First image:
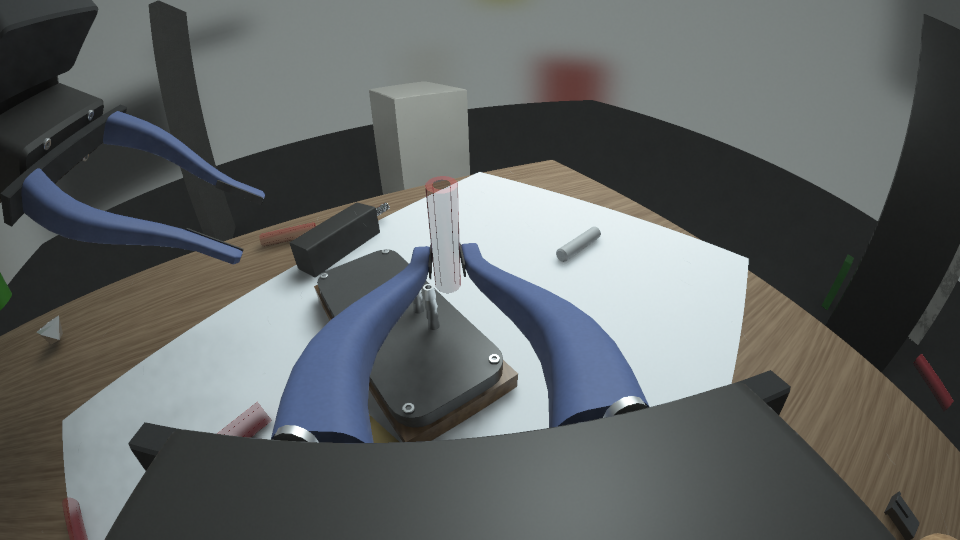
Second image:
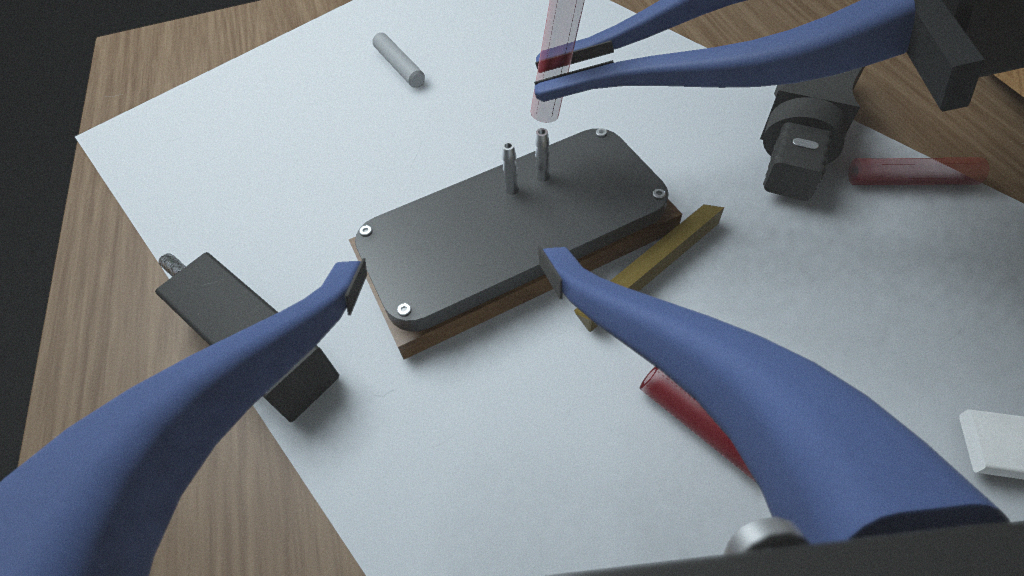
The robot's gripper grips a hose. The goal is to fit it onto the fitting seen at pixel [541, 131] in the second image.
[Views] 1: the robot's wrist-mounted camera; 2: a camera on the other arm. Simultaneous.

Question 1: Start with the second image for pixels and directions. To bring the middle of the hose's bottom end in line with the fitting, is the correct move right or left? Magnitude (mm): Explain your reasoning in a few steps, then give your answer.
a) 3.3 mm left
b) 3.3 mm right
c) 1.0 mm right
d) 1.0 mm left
Lower end at (544, 113), fitting at (541, 131)
Gap along the axis ≈ 1.2 mm
Pushed straight on, it lands at (544, 116)
Its miss has a component of 2.9 px right
Scale that way ≈ 2.88 px/mm
Offset = 2.9 / 2.88 = 1.0 mm
=> d

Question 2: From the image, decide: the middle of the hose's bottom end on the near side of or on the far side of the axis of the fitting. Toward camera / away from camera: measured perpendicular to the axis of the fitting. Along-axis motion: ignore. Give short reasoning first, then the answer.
The second image: lower end at (544, 113), fitting at (541, 131)
The first image: lower end at (448, 283), fitting at (428, 287)
Let g be the gap along the axis, d the offset away from the second image's camera, and s the offset to the right in the second image
s ≈ 1.0 mm
In the second image it looks 6.1 mm out along the axis: 0.76 g + 0.65 d = 6.1
In the first image it looks 7.8 mm across the axis (right is positive): 1.0 d - 0.05 s = 7.8
Solving: g = 1.3 mm, d = 7.8 mm
=> far side
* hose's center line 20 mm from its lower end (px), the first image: (445, 245)
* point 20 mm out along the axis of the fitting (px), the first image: (422, 243)
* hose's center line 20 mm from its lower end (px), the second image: (554, 63)
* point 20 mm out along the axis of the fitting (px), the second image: (540, 82)
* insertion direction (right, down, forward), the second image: [0.07, 0.56, 0.82]
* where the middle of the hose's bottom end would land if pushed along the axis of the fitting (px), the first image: (448, 286)

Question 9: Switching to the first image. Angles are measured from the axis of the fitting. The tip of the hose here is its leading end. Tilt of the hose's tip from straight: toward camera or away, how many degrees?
Away, 10°

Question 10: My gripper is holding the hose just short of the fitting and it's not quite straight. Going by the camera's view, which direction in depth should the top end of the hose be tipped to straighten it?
Away from the camera
